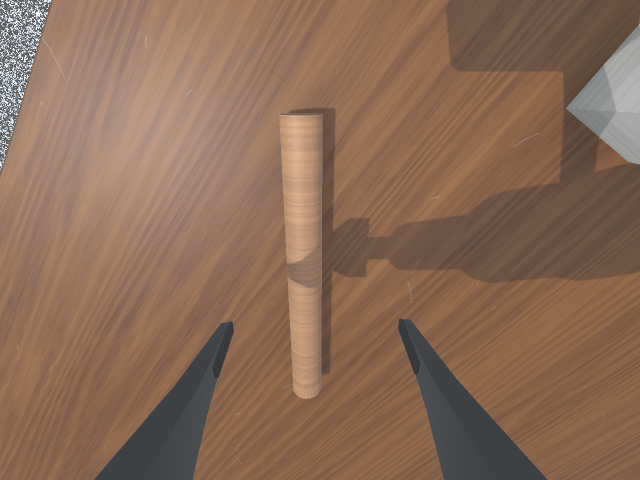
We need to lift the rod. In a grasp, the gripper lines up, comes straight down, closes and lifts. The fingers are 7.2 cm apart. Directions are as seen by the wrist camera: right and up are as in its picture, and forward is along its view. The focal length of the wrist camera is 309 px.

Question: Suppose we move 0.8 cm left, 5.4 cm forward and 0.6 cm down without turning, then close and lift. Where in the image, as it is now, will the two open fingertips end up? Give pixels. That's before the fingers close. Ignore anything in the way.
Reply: (245, 311) and (363, 309)

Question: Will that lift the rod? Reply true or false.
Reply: true

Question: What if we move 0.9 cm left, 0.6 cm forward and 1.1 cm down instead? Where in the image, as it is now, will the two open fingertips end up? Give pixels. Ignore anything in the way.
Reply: (216, 346) and (374, 343)

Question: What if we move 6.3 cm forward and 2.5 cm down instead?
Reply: (261, 338) and (373, 336)

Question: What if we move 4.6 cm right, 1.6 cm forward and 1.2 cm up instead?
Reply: (337, 293) and (483, 290)

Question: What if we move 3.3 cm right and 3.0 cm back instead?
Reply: (306, 351) and (518, 347)

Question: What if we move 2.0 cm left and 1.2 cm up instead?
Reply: (188, 298) and (353, 295)

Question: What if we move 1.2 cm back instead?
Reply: (225, 334) and (406, 331)

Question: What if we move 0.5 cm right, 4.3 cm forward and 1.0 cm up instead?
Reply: (264, 288) and (388, 286)
